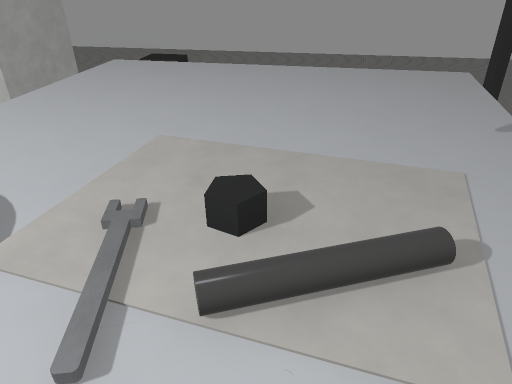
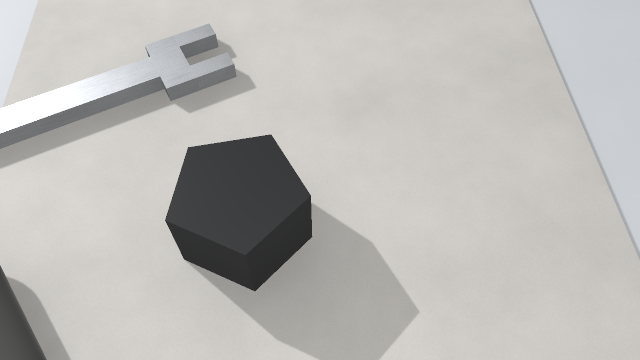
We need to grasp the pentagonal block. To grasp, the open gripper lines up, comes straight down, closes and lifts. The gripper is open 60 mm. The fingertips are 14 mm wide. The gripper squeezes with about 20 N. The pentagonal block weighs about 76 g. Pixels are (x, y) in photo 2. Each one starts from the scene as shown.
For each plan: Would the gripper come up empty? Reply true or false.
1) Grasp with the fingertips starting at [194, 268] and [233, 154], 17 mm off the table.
false
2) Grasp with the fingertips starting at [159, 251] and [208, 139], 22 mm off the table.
false
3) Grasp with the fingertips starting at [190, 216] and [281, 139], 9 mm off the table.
true
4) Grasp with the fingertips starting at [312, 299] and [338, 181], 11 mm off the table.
true
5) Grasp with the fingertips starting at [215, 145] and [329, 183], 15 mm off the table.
true
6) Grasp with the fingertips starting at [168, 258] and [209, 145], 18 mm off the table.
false
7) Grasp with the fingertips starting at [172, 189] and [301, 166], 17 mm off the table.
false
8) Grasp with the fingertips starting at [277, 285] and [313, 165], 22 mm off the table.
true
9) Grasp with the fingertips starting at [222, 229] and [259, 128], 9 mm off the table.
true
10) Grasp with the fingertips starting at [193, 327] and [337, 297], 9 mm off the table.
true
